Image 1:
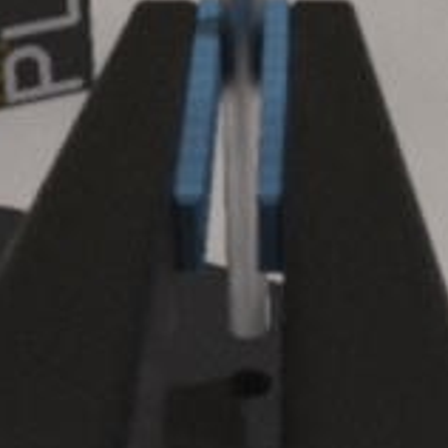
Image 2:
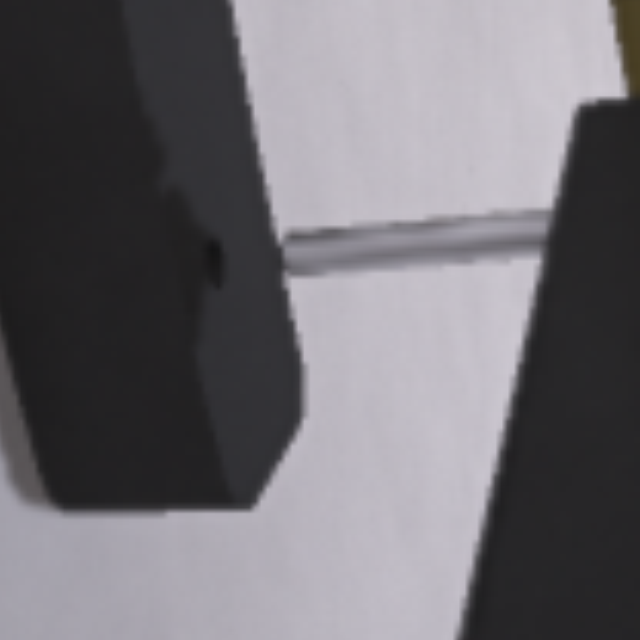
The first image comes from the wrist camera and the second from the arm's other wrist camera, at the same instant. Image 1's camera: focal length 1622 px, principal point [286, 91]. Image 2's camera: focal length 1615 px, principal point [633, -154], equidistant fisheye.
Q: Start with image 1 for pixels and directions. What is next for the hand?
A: It's lined up and straight, so slide it straight in.
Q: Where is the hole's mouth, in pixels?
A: [249, 383]
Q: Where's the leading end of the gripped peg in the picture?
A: [248, 330]
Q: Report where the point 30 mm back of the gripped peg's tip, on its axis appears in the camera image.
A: [242, 59]
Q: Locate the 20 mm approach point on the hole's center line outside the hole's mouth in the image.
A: [246, 213]
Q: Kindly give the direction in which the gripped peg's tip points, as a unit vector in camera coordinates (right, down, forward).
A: [0.01, 0.88, 0.47]
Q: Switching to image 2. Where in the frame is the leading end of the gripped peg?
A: [283, 255]
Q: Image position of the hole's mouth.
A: [215, 262]
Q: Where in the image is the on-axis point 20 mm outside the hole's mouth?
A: [437, 244]
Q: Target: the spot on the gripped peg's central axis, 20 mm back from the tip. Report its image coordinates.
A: [510, 235]
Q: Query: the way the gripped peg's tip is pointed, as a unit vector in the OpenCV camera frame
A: [-0.99, 0.13, 0.08]
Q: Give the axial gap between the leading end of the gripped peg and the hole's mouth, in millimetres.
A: 6 mm
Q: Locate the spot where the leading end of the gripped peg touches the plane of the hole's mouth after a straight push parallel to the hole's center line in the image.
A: [216, 260]
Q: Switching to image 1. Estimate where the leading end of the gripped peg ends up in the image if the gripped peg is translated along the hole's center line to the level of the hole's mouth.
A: [249, 381]
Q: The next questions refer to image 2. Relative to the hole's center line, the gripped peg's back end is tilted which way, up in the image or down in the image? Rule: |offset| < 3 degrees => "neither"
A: neither
